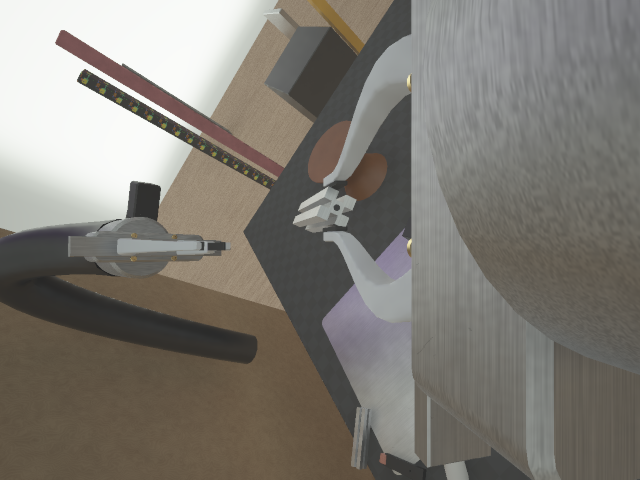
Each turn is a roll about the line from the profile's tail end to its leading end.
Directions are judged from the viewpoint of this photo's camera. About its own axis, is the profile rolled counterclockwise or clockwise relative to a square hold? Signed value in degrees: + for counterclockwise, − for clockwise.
-22.9
